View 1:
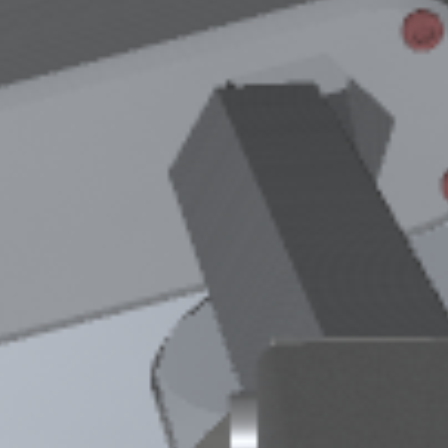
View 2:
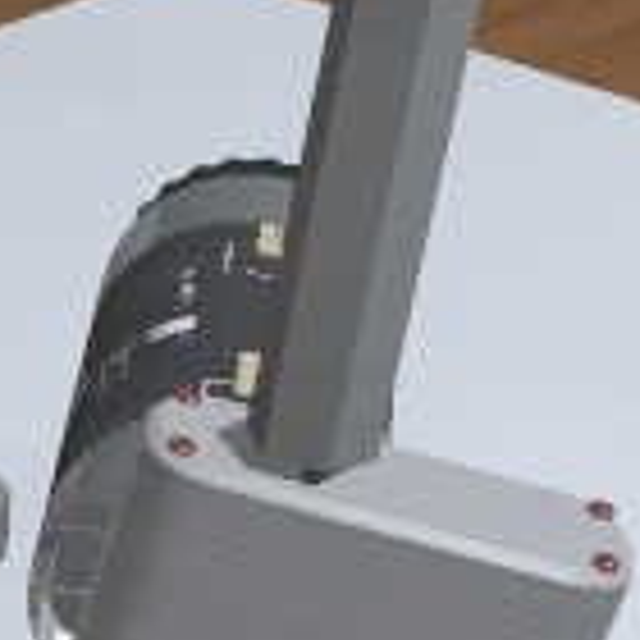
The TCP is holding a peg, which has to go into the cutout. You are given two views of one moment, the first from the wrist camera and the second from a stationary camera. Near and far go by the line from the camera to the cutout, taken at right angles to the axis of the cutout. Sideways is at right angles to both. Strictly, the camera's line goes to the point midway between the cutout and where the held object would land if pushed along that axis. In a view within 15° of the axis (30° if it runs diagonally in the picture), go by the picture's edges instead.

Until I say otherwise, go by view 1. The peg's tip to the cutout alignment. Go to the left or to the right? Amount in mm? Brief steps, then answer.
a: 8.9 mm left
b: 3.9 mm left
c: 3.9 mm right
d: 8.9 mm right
Tip at [265, 166], cutout at [299, 145]
Gap along the axis ≈ 2.7 mm
Pushed straight in, it lands at [264, 157]
Its miss has a component of 35.4 px to the left
Scale that way ≈ 9.18 px/mm
Offset = 35.4 / 9.18 = 3.9 mm
=> c
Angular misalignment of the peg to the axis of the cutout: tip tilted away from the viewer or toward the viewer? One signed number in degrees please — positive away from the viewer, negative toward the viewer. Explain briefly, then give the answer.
Tip at [265, 166]
30 mm back along its center line: [312, 270]
If it were straight, that would be at [275, 280]
The difference has a component of 5.5 px toward the viewer
At about 9.45 px/mm, that's 5.5 / 9.45 = 0.6 mm
Its back end leans asin(0.6 / 30) = 1° that way, so its tip points away from the viewer
=> 1
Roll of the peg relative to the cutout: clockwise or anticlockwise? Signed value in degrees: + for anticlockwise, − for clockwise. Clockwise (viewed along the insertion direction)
-15
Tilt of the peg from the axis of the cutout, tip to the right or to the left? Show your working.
Tip at [265, 166]
30 mm back along its center line: [312, 270]
If it were straight, that would be at [275, 280]
The difference has a component of 37.9 px to the right
At about 10.35 px/mm, that's 37.9 / 10.35 = 3.7 mm
Its back end leans asin(3.7 / 30) = 7° that way, so its tip points to the left
=> Left
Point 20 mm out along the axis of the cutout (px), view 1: [307, 216]
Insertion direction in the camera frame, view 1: [-0.02, -0.47, 0.88]
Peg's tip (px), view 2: [311, 442]
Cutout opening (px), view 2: [281, 450]
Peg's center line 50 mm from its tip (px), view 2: [374, 149]
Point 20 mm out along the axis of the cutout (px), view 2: [321, 340]
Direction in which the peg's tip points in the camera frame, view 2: [-0.07, 0.86, 0.51]
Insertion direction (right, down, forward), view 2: [-0.18, 0.83, 0.53]
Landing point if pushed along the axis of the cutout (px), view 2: [306, 456]
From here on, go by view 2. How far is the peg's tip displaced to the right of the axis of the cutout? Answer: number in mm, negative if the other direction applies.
3.9
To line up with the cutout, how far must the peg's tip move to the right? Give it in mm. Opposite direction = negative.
-3.9
